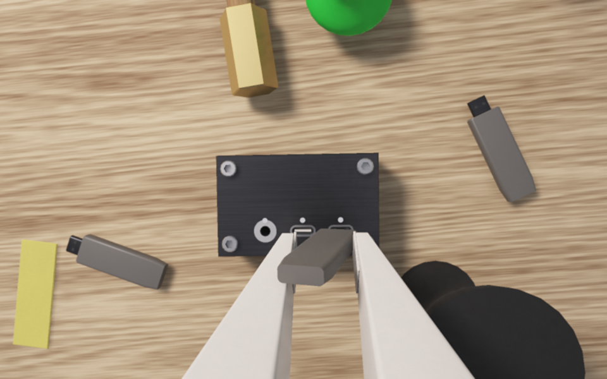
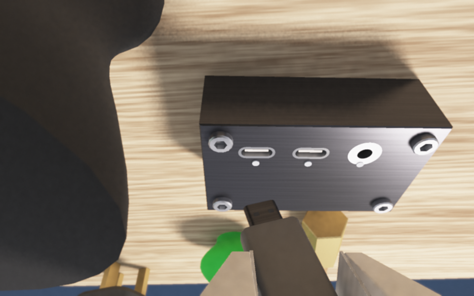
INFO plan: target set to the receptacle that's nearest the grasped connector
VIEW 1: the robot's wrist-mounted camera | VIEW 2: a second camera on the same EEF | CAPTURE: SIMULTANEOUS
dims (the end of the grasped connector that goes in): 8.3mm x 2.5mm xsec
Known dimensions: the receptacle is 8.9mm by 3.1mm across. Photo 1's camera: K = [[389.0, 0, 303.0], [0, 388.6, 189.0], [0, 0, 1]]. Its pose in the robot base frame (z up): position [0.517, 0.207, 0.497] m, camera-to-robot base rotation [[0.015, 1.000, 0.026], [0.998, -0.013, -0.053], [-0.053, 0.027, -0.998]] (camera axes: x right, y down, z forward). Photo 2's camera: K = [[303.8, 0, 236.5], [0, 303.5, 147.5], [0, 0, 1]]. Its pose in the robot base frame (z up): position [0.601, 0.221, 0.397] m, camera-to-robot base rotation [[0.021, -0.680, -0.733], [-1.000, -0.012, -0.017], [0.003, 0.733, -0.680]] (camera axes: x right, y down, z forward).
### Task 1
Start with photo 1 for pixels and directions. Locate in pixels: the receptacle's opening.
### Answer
(340, 230)
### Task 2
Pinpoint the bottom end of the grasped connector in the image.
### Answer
(342, 232)
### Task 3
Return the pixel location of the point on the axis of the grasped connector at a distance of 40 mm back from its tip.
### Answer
(309, 266)
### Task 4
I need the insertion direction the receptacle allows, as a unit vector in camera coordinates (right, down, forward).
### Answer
[0.05, -0.03, 1.00]
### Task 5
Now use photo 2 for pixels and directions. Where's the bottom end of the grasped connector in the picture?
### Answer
(258, 204)
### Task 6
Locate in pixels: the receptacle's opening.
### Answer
(256, 152)
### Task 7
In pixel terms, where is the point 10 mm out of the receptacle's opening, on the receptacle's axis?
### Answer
(258, 181)
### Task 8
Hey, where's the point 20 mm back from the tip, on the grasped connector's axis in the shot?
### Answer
(291, 281)
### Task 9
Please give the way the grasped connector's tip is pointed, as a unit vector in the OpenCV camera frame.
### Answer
[-0.28, -0.64, 0.72]
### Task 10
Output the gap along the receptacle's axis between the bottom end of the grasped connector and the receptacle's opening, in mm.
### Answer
16.2 mm
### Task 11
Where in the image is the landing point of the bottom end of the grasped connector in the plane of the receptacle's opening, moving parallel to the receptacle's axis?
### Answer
(255, 156)
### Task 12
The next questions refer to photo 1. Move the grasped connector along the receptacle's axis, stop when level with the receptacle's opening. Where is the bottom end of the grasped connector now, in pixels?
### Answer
(340, 226)
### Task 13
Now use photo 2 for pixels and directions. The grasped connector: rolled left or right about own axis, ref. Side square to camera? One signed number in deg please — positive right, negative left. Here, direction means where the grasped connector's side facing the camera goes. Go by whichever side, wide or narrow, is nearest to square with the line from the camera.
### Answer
17.0
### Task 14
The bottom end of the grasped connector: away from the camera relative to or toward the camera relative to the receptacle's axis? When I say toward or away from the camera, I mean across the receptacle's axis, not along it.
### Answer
Away
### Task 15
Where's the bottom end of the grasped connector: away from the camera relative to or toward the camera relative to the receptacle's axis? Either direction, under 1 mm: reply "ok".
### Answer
Away
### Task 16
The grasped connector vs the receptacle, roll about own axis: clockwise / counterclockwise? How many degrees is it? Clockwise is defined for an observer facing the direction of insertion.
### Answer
0.0°
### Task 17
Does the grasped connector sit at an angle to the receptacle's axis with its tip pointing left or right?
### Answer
Left
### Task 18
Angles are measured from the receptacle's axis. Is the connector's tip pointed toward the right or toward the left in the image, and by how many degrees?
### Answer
Toward the left, 16.2°
